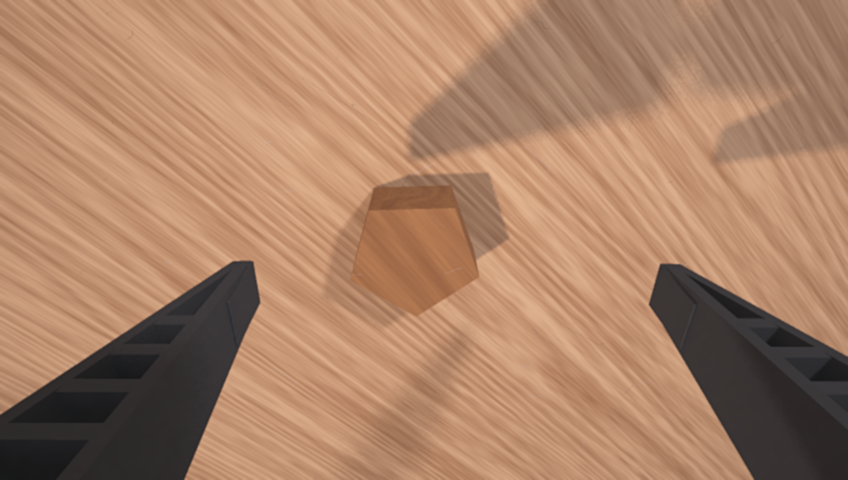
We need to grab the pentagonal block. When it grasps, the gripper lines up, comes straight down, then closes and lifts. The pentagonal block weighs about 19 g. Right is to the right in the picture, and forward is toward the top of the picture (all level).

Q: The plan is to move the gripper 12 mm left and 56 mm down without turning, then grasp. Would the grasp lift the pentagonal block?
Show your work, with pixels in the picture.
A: Open fingertips: (269, 196) and (553, 198)
Their height above the table: 11 mm
Way in: clear.
The fingers overlap it by 10 mm from their tips.
Width at the pads: 32 mm
Once gripped, the pads press on it about 20° from head-on.
Weight: about 19 g
Center of mass: (414, 246), 18 mm horizontally from the middle of where it's gripped
The pads can hold that.
Answer: Yes

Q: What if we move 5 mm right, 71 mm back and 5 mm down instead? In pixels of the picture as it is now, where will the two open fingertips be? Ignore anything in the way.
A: (309, 452) and (614, 453)

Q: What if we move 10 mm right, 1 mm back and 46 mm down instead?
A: (327, 210) and (625, 213)

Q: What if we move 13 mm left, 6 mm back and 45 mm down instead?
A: (262, 224) and (557, 227)

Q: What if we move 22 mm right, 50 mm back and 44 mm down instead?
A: (369, 328) and (633, 329)

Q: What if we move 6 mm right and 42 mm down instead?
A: (312, 213) and (618, 216)

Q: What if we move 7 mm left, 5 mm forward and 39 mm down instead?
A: (270, 204) and (585, 206)
